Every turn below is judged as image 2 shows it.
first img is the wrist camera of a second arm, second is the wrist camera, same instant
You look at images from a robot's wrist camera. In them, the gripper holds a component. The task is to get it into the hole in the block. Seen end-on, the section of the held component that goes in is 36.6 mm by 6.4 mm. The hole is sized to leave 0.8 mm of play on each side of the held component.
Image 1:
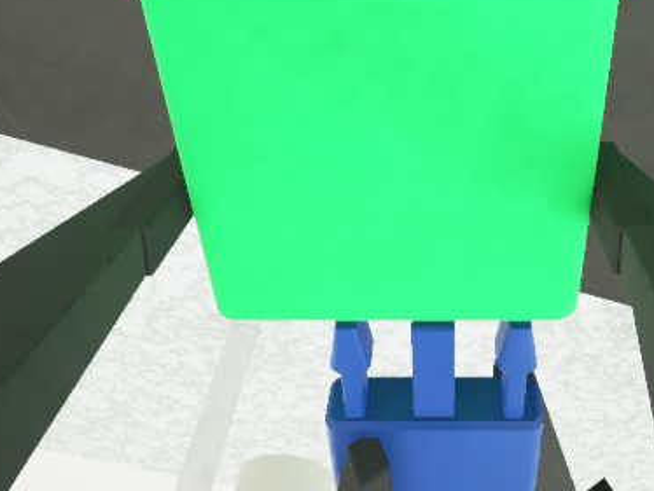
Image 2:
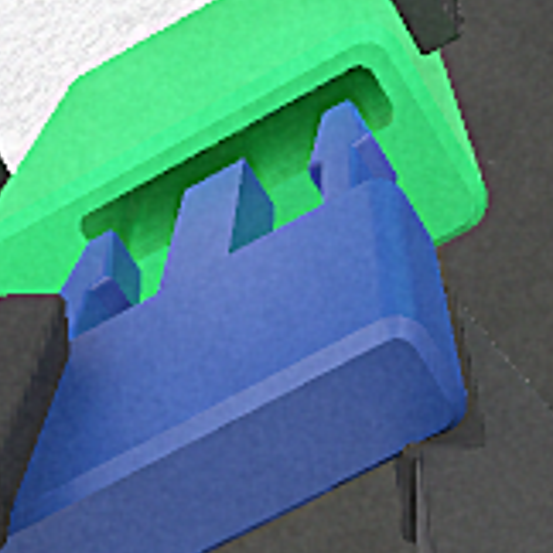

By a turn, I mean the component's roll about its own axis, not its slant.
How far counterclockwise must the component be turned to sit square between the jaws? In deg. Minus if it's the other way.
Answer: -29.3
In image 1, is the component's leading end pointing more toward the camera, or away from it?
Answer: toward
